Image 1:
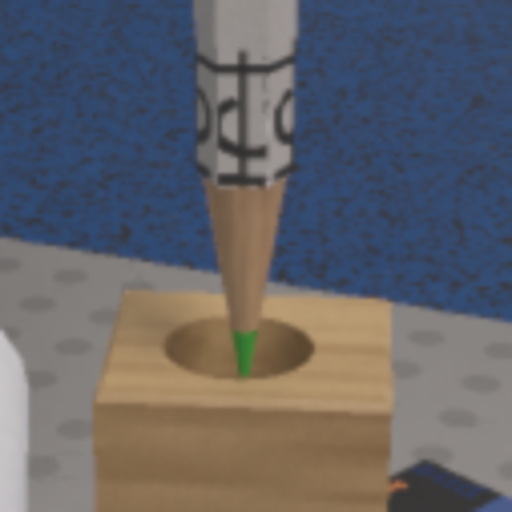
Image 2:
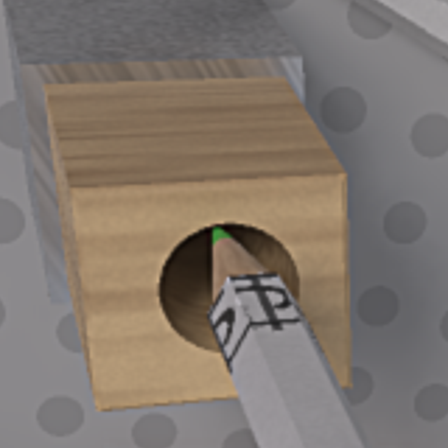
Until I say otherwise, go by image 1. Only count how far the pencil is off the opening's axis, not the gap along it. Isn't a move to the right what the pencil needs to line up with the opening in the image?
No

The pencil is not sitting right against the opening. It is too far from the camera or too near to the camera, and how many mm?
Too near to the camera, by 8 mm.
